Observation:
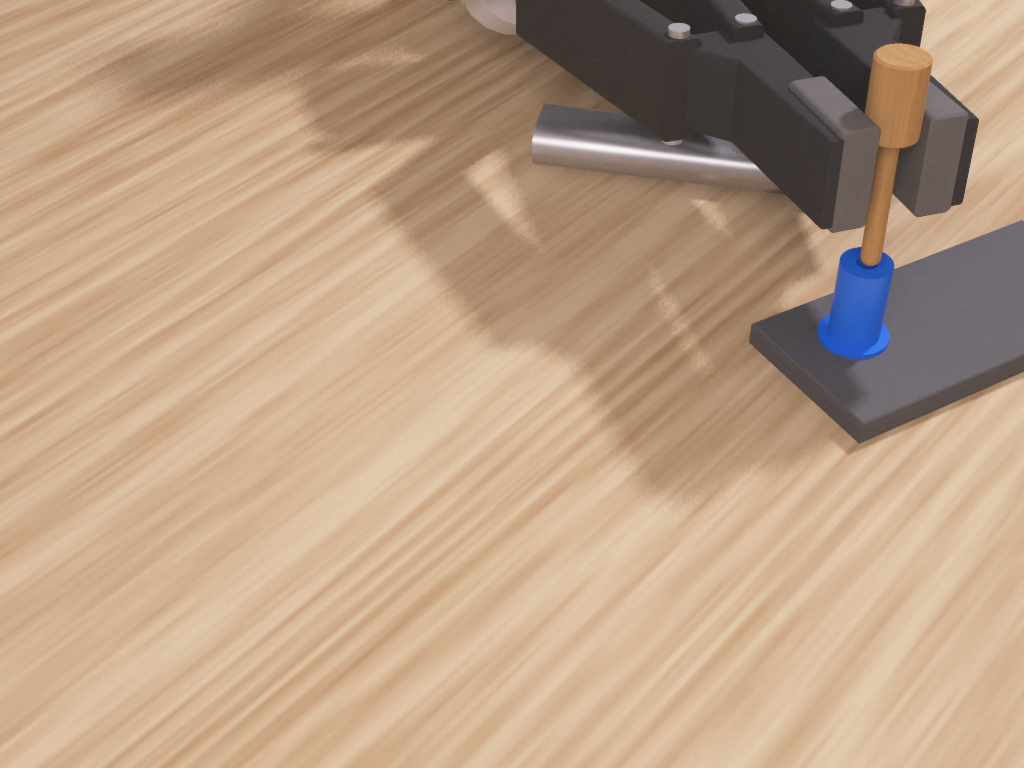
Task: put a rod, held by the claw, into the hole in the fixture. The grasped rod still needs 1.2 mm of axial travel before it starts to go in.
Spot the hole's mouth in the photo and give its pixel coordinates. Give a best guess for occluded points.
x=867, y=262
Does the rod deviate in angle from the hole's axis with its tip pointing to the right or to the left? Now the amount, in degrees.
2 degrees right
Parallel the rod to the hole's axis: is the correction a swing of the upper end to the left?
No
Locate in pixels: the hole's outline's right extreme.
x=878, y=264
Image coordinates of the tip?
x=869, y=264
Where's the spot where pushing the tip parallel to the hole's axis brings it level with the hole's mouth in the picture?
x=868, y=269
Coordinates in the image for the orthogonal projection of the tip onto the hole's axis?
x=867, y=258
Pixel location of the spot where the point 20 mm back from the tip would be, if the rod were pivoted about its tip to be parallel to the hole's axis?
x=885, y=181
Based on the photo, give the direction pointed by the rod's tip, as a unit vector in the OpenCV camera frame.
[0.00, 0.79, 0.61]
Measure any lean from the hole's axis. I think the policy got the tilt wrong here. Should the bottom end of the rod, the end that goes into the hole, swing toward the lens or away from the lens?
away
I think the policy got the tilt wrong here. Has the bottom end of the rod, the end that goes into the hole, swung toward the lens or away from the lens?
toward
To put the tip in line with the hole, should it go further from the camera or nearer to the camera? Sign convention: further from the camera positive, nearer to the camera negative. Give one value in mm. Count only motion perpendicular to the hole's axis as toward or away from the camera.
2.1
